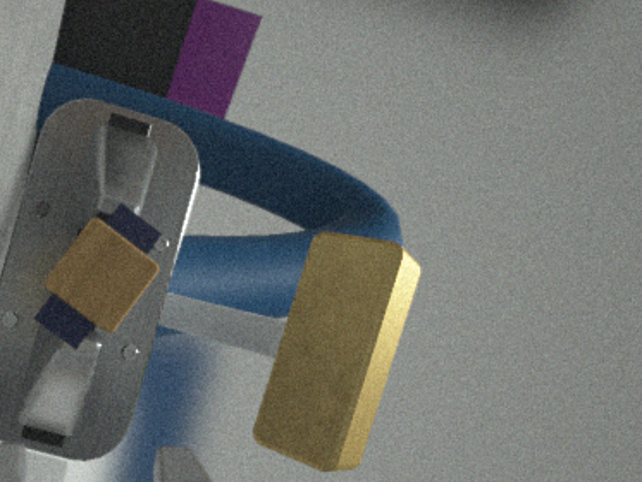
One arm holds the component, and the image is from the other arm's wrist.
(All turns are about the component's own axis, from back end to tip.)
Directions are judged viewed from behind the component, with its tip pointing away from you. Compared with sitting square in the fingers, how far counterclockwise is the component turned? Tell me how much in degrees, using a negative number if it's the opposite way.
21.3

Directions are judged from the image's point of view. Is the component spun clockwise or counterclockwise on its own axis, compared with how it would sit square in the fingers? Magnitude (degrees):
21.3 degrees clockwise

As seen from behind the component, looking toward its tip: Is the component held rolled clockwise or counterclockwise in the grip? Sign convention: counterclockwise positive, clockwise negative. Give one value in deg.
21.3
